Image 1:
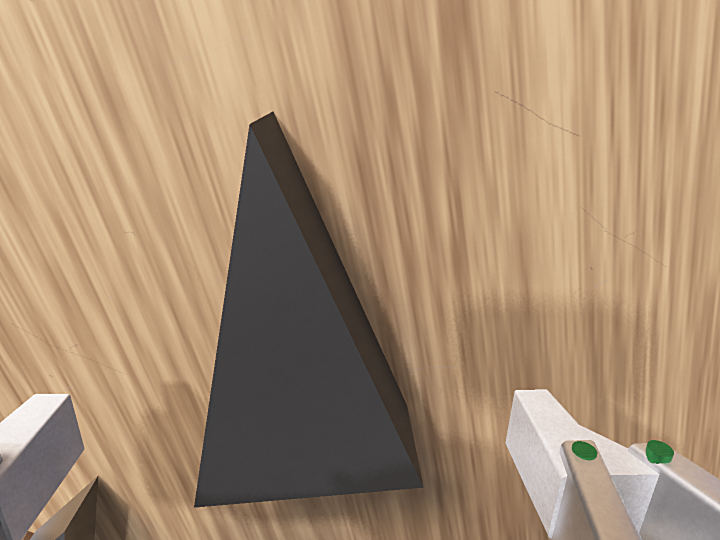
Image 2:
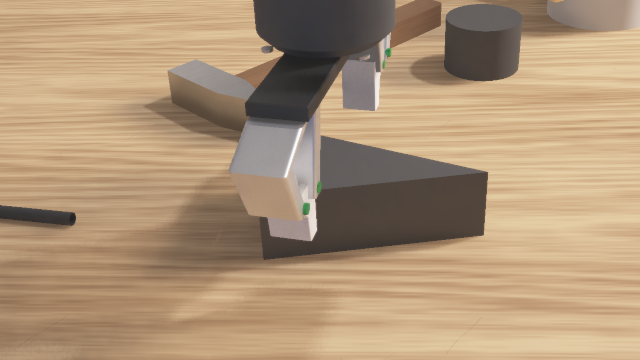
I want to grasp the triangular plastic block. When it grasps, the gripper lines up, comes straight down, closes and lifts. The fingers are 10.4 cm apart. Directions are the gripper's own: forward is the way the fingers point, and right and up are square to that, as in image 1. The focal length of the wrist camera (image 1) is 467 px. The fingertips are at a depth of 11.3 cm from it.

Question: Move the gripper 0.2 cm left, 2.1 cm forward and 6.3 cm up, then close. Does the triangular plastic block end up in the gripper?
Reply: Yes
